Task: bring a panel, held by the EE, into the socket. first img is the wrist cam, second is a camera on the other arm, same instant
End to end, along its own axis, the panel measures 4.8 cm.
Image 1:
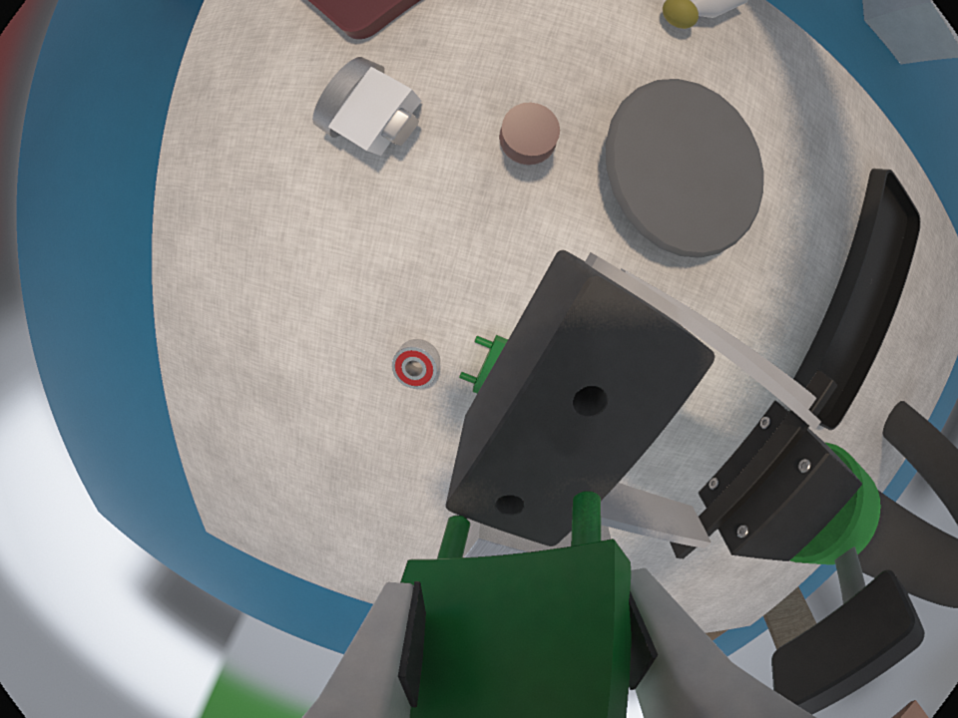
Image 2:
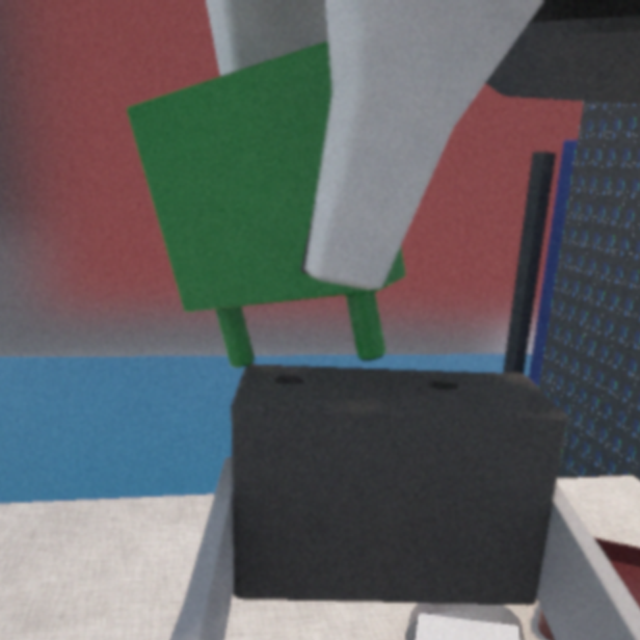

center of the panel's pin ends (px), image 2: (304, 361)
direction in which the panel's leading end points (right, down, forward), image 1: [0.19, -0.58, 0.79]
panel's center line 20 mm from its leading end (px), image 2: (279, 251)
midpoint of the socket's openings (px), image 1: (546, 459)
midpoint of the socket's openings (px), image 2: (366, 382)
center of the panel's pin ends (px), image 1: (517, 510)
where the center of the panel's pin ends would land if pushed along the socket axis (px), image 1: (517, 498)
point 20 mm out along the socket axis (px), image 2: (372, 273)
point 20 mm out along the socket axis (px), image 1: (555, 542)
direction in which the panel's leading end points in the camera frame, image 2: [0.20, 0.90, 0.39]
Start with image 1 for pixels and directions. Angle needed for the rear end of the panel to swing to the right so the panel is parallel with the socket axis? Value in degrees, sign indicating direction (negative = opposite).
8
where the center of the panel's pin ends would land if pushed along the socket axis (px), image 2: (303, 380)
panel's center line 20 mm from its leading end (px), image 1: (502, 604)
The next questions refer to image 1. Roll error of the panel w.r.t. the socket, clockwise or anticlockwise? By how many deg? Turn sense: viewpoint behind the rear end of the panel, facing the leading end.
clockwise, 32°
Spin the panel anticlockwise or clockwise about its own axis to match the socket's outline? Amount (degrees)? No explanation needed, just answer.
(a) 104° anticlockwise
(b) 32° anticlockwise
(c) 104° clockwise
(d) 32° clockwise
b
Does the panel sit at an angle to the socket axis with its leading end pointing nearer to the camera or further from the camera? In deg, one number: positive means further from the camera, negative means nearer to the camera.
-12
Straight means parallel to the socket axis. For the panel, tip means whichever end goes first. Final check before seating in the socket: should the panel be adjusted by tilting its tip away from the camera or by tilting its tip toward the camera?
It should be adjusted by tilting its tip 12° away from the camera.
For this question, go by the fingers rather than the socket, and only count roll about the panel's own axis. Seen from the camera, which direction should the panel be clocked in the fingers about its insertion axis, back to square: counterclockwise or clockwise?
clockwise
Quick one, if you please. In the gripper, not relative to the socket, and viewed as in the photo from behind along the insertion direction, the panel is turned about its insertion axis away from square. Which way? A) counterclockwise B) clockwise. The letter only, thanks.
A
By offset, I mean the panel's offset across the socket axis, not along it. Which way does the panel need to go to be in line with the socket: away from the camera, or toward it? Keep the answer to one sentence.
It needs to go toward the camera.
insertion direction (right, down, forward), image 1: [0.08, -0.40, 0.91]
